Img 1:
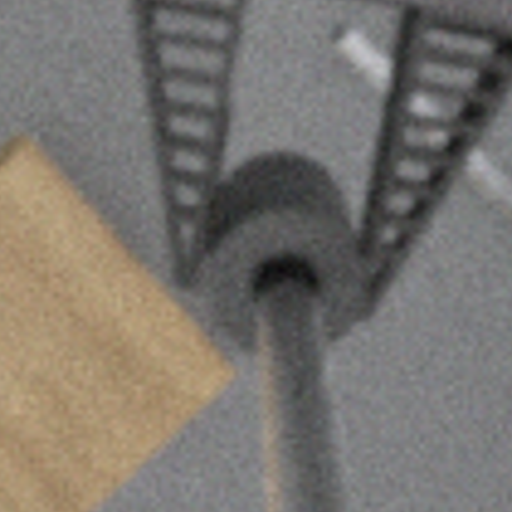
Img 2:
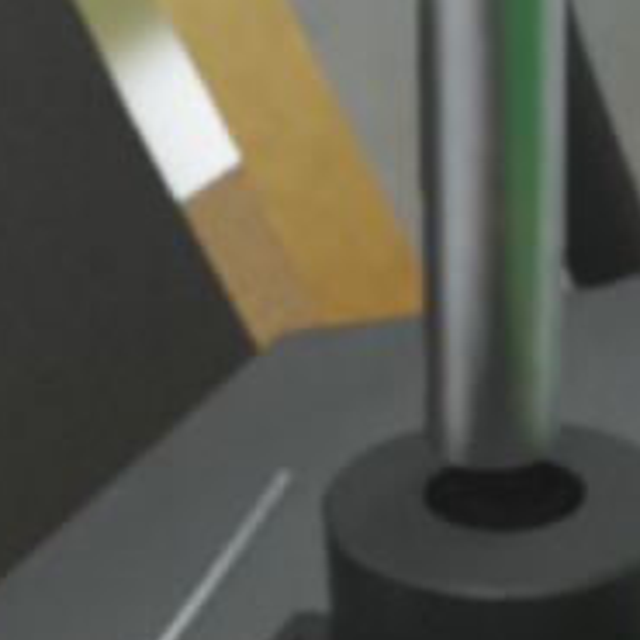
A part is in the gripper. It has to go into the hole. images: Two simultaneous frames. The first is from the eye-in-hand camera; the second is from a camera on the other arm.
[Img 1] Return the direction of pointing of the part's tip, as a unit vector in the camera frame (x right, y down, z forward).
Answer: [0.03, -0.29, 0.96]
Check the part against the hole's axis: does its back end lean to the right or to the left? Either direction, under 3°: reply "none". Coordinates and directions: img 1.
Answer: none
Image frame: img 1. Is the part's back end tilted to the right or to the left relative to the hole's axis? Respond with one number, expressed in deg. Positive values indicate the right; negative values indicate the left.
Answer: 0
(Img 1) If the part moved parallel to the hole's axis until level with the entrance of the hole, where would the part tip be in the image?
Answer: (287, 303)
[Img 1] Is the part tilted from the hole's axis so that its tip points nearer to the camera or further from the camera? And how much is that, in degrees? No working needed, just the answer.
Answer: Further, 3°
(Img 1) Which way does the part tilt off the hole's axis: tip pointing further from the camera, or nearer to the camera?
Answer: Further
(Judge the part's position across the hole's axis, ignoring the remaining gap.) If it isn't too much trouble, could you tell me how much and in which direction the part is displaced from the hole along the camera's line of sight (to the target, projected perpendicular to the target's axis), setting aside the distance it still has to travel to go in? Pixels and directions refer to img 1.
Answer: 3 mm away from the camera
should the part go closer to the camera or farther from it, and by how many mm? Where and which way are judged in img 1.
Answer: closer to the camera, 3 mm
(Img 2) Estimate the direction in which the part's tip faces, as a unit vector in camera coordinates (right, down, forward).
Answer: [0.03, 0.98, 0.17]
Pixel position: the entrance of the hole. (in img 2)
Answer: (504, 491)
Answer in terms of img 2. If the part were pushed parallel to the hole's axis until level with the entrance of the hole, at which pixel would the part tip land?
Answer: (490, 473)
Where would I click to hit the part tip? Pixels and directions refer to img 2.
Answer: (490, 436)
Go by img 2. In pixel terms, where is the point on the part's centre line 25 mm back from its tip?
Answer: (490, 42)
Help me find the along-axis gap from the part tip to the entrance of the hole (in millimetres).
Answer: 3 mm
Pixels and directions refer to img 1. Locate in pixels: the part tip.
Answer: (287, 309)
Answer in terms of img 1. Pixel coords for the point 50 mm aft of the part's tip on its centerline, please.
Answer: (303, 442)
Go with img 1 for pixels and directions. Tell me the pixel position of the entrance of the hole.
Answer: (286, 286)
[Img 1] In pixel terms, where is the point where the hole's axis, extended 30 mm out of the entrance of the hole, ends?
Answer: (293, 363)
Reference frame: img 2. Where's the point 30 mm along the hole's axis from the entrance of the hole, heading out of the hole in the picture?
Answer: (500, 2)
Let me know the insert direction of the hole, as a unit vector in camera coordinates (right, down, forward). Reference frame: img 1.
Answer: [0.03, -0.34, 0.94]
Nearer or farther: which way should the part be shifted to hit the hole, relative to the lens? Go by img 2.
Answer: Nearer
